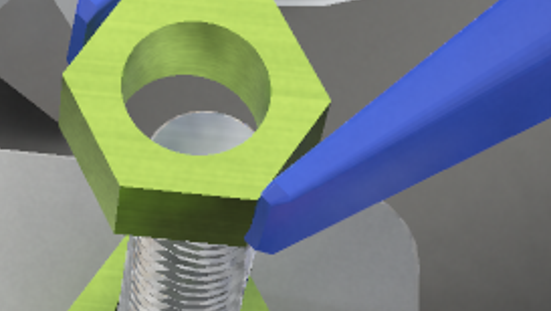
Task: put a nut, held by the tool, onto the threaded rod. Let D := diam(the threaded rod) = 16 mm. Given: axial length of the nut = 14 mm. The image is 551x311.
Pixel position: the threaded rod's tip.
(207, 166)
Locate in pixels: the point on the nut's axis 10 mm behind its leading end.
(193, 101)
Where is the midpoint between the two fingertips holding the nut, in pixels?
(165, 130)
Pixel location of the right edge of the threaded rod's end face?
(267, 178)
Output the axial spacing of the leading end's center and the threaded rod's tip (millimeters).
13.9
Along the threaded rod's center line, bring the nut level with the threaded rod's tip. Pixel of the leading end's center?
(177, 191)
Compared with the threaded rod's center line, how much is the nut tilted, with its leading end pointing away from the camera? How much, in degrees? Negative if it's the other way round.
2
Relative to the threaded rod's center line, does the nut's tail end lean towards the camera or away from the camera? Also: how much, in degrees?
2 degrees towards
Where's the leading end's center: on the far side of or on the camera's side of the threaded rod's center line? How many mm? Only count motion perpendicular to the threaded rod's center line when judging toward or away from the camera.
4.2 mm to the camera's side
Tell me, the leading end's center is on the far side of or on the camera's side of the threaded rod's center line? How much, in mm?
4.2 mm to the camera's side
